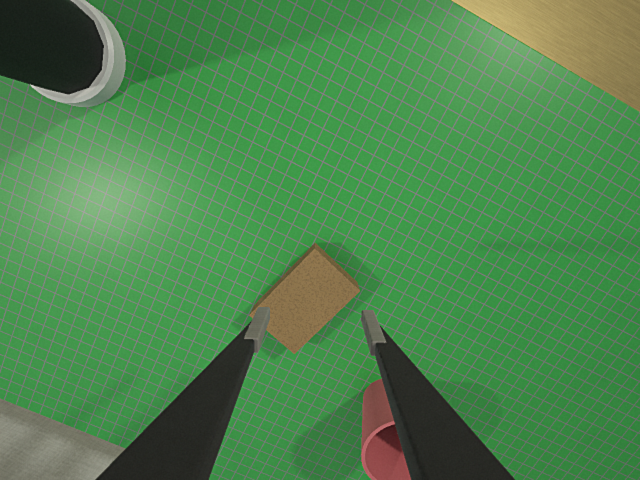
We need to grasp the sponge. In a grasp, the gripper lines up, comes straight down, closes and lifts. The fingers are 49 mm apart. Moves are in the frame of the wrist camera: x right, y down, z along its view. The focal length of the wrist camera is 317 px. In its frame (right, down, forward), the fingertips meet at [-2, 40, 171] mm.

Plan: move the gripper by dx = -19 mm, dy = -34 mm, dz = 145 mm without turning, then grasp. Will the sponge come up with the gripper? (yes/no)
no

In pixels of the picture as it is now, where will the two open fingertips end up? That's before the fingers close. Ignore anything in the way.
[273, 245] and [322, 247]

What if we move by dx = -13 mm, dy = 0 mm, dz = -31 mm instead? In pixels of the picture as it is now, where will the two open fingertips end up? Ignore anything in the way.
[230, 329] and [341, 332]

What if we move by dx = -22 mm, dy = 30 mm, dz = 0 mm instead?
[229, 367] and [320, 370]
